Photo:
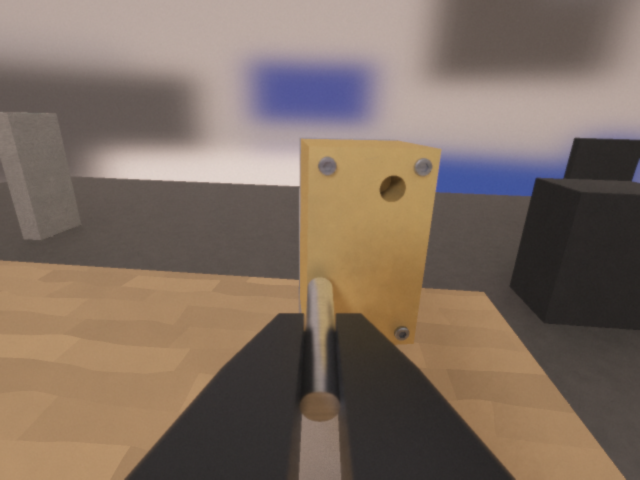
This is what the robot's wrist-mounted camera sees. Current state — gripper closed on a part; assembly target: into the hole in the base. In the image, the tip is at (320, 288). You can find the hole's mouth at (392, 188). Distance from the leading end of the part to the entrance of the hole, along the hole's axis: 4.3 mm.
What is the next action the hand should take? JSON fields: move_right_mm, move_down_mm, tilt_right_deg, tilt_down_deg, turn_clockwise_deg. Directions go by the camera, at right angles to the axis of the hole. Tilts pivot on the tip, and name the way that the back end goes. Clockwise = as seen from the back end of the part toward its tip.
{"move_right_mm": 23.4, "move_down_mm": -31.1, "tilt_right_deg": 7, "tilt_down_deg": -2, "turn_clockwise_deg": 0}
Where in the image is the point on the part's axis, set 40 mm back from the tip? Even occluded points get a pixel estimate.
(320, 382)
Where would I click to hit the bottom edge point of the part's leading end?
(320, 298)
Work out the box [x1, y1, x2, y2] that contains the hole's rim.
[379, 175, 405, 202]
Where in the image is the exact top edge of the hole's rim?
(393, 175)
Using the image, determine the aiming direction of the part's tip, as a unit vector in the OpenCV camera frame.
[0.00, -0.37, 0.93]
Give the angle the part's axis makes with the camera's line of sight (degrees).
30°
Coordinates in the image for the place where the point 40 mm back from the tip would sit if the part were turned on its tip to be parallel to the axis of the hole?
(341, 376)
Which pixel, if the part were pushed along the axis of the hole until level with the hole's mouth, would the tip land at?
(318, 282)
